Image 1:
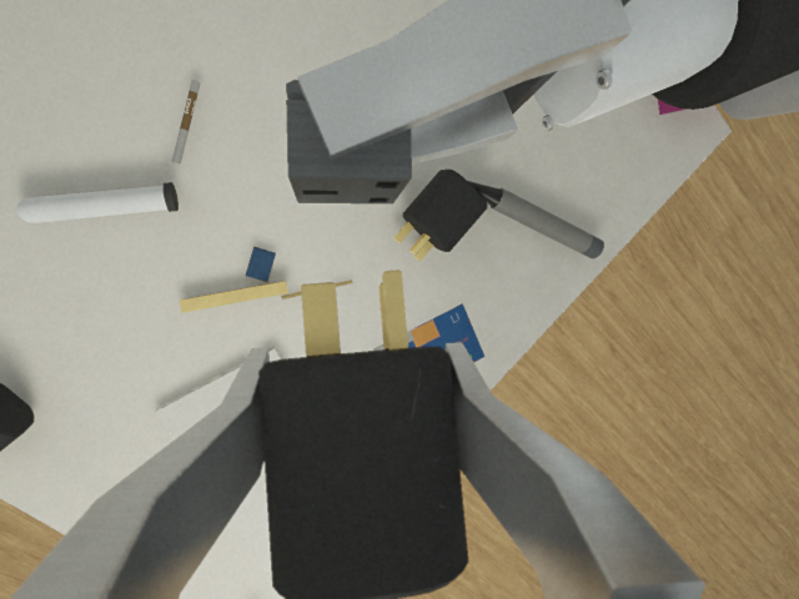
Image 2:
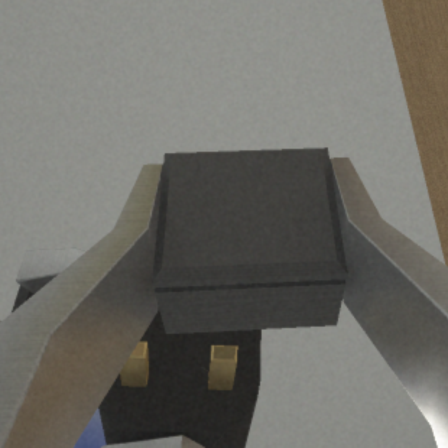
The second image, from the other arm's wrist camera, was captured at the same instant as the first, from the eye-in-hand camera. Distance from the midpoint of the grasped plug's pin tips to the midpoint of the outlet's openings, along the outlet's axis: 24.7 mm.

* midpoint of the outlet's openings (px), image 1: (348, 192)
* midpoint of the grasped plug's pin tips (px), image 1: (349, 281)
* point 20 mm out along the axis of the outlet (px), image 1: (349, 265)
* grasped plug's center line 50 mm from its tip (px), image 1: (366, 492)
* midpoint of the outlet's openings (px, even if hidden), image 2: (250, 264)
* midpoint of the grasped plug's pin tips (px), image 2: (183, 313)
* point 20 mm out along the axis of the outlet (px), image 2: (251, 305)
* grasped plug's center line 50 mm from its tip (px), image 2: (180, 393)
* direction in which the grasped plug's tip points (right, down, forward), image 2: [0.12, -0.74, -0.66]
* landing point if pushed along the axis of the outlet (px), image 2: (172, 265)
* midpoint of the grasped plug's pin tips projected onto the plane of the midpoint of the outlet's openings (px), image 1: (347, 178)

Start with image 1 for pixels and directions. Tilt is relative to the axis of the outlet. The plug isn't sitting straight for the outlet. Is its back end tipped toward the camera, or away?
Toward

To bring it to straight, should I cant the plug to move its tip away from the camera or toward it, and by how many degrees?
Tip toward the camera, 6°

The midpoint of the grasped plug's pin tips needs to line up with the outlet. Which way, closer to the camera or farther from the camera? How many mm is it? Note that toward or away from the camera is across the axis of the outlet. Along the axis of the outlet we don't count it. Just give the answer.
farther, 17.4 mm

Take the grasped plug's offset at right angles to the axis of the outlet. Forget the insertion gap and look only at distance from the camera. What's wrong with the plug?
Too close to the camera.

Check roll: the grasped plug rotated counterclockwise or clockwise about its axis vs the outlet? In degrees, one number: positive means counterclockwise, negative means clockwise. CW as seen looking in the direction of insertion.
3

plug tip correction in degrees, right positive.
3

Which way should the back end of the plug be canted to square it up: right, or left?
It should be canted left.
